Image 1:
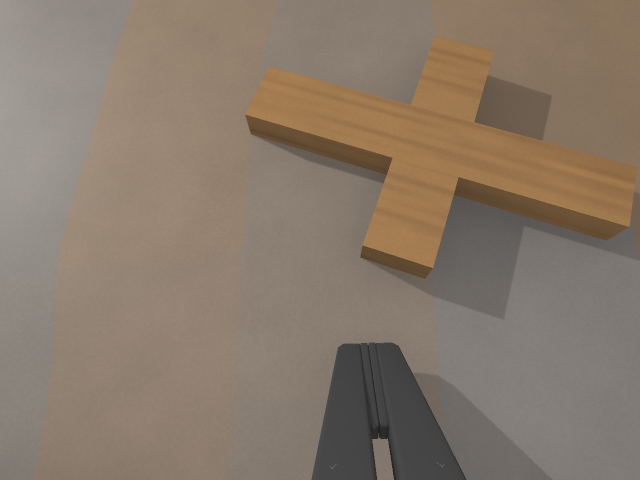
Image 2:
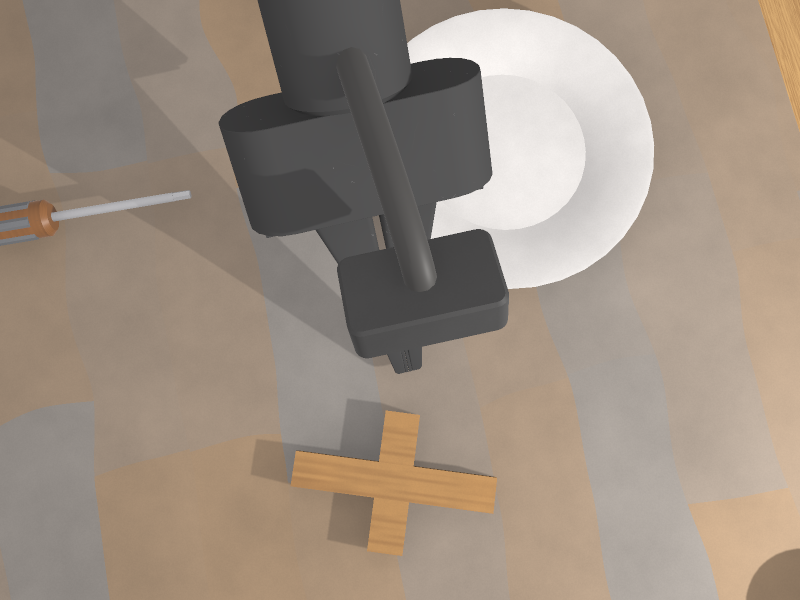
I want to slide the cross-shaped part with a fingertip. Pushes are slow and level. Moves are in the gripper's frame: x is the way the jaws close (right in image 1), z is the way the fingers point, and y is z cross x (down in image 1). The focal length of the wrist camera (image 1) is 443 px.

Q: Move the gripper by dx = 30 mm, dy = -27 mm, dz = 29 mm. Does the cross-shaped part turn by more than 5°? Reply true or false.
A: true

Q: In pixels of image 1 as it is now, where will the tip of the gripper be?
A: [461, 209]

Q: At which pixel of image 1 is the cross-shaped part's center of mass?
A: [430, 149]
